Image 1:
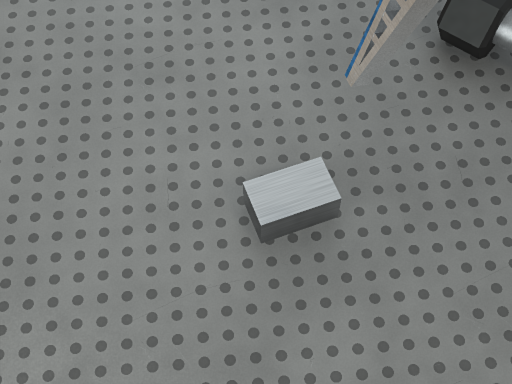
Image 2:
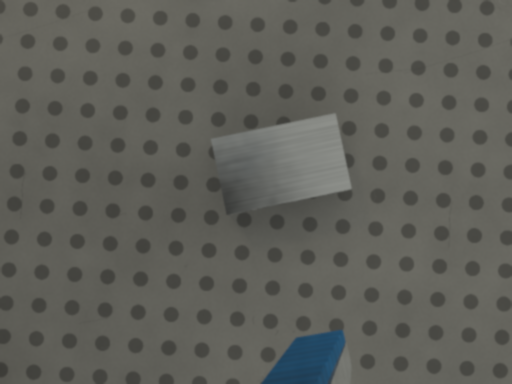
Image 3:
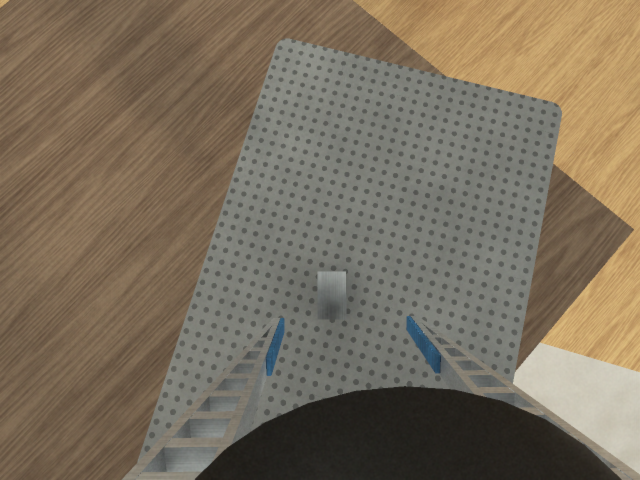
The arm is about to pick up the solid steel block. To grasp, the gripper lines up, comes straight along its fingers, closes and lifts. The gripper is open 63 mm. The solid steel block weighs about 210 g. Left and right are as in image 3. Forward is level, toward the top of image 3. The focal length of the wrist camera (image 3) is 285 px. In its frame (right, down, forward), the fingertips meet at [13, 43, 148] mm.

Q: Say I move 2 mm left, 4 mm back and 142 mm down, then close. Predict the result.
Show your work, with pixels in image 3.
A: Open fingertips: [302, 305] and [364, 304]
Their height above the table: 3 mm
Way in: clear.
The fingers overlap it by 20 mm from their tips.
Width at the pads: 27 mm
Once gripped, the pads press on it head-on.
Weight: about 210 g
Center of mass: [331, 294]
The pads can hold that.
Answer: It's held firmly, and lifts cleanly.
